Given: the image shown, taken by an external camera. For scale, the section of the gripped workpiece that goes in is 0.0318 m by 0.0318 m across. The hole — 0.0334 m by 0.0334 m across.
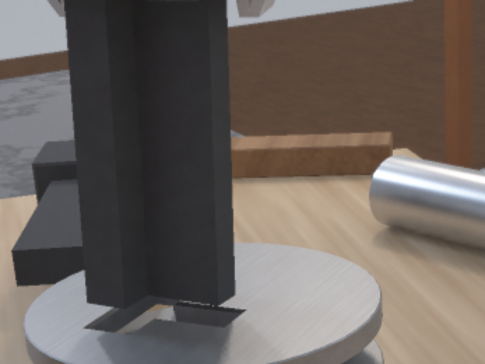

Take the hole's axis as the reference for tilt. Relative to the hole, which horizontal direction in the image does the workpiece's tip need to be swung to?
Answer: Right
